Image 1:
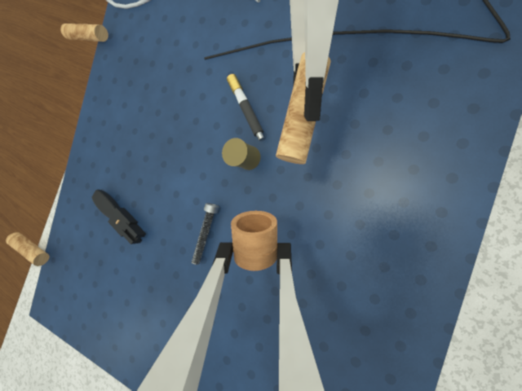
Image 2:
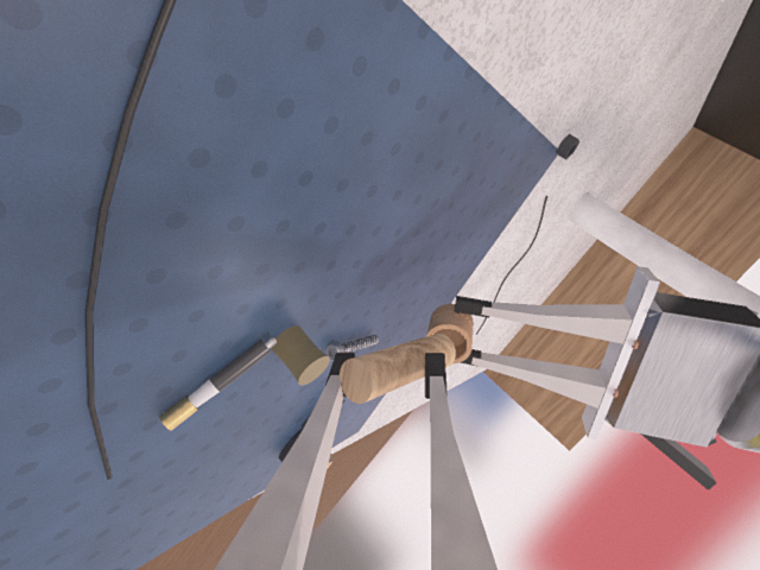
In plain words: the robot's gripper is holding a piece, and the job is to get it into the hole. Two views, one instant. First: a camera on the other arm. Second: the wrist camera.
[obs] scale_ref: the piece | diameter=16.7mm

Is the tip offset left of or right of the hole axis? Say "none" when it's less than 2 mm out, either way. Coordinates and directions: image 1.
Right
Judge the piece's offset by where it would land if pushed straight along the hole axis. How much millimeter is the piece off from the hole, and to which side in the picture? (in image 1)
21.3 mm to the right
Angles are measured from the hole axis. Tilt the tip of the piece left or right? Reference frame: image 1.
Right
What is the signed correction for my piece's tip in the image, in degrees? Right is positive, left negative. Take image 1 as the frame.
15°
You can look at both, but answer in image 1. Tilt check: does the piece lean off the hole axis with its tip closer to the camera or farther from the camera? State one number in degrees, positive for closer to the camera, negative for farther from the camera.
30
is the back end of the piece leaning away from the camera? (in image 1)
yes
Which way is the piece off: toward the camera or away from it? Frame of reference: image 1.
Away from the camera, 2.7 mm.
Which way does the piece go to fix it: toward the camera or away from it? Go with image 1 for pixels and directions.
Toward the camera, 2.7 mm.
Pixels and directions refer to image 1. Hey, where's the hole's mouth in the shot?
(254, 221)
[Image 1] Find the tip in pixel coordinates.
(290, 159)
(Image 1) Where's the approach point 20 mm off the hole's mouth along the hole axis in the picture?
(252, 191)
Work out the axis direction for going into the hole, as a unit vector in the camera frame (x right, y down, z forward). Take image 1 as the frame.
[0.02, 0.90, 0.43]
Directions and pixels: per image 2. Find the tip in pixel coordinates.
(440, 350)
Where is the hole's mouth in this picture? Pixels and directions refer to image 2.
(448, 344)
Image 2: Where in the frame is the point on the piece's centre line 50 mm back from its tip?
(370, 375)
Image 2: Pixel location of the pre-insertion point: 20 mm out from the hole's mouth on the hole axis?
(445, 365)
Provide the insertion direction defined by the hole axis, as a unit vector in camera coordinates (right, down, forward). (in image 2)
[0.20, -0.42, 0.89]
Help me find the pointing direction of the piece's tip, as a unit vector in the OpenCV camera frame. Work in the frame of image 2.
[0.62, -0.06, 0.78]
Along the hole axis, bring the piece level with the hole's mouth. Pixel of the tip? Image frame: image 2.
(447, 312)
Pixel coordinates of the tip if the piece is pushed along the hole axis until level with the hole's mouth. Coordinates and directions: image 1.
(289, 219)
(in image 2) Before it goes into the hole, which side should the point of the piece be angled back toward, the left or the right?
It should be angled back toward the left.
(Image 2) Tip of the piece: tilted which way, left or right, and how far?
29° to the right
